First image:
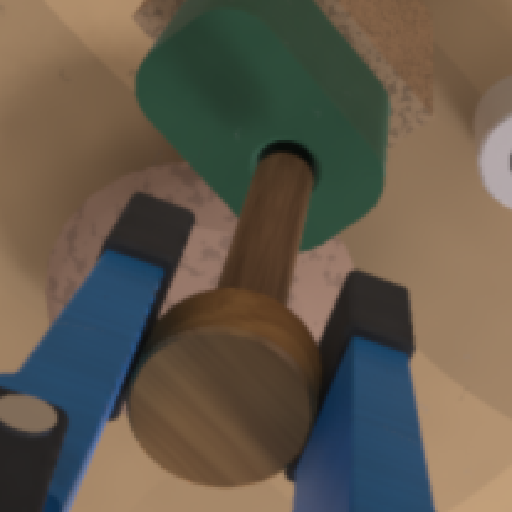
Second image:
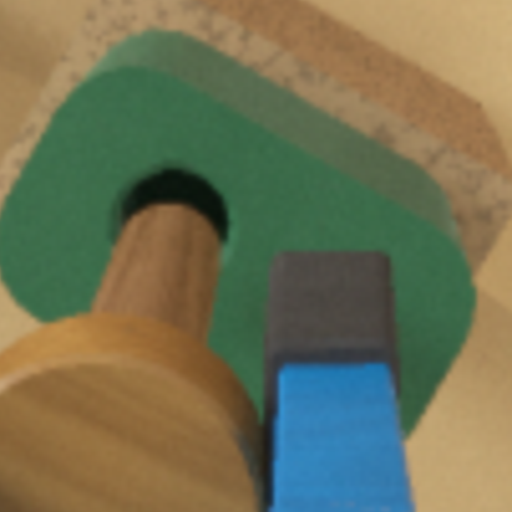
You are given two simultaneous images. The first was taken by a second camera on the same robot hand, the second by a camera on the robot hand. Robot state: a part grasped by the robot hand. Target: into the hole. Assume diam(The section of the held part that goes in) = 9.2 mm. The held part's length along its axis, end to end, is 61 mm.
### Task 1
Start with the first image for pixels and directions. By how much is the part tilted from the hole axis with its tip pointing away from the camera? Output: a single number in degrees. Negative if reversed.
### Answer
2
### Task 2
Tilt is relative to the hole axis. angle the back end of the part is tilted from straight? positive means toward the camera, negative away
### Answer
+2°
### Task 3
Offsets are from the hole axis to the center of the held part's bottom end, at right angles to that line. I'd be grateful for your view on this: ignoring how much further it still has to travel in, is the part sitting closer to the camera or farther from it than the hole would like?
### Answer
closer
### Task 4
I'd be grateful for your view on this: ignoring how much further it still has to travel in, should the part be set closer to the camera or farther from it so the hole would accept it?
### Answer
farther
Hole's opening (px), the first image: [285, 170]
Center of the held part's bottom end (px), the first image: [283, 180]
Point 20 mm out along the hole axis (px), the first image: [268, 228]
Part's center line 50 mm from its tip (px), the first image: [235, 355]
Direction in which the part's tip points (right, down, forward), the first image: [0.00, -0.31, 0.95]
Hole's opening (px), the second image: [173, 225]
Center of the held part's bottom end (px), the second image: [168, 256]
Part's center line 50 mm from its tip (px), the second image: [111, 458]
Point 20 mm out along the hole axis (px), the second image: [155, 276]
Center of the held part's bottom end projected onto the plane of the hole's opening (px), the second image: [173, 241]
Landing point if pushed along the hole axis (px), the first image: [287, 162]
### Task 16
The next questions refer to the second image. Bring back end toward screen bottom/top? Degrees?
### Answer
Toward screen top, 2°
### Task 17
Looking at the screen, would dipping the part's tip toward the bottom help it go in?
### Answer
Yes
